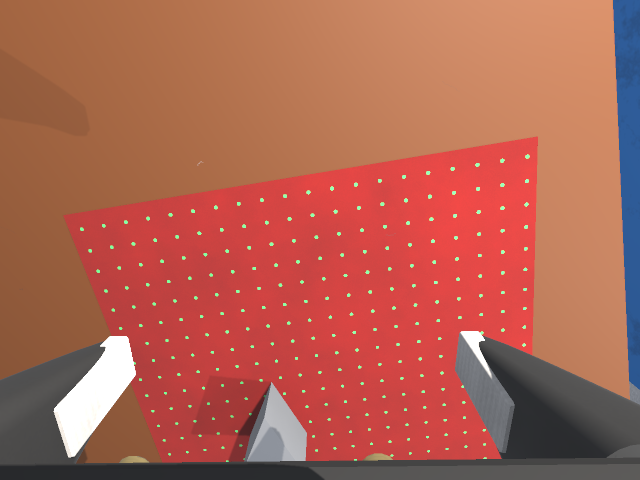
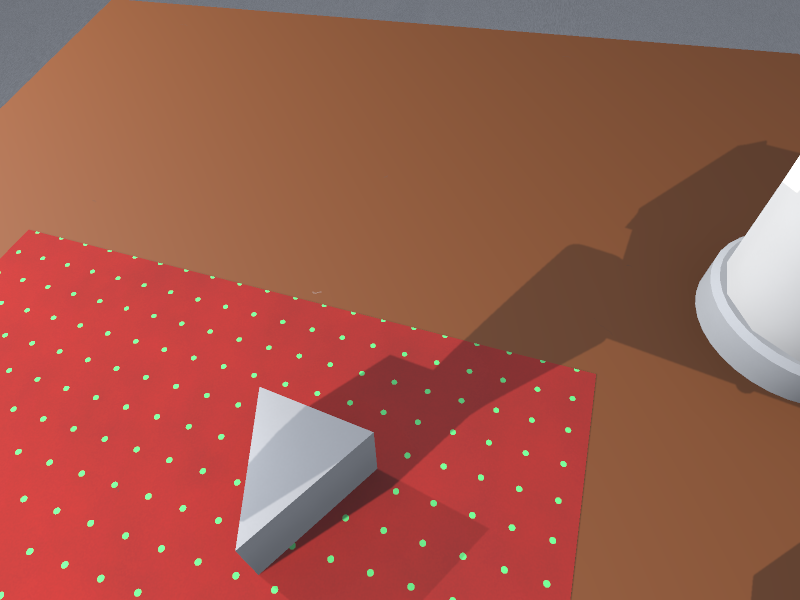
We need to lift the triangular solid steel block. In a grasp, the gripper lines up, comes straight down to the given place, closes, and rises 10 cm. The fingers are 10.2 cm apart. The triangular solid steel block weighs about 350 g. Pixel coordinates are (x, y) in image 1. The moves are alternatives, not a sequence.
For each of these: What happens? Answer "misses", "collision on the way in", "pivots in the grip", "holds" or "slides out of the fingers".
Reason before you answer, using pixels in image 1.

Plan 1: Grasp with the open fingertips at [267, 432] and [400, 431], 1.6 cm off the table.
Way in: a finger hits the triangular solid steel block at [254, 447].
Answer: collision on the way in

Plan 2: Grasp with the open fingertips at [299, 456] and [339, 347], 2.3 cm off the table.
Way in: a finger hits the triangular solid steel block at [289, 470].
Answer: collision on the way in
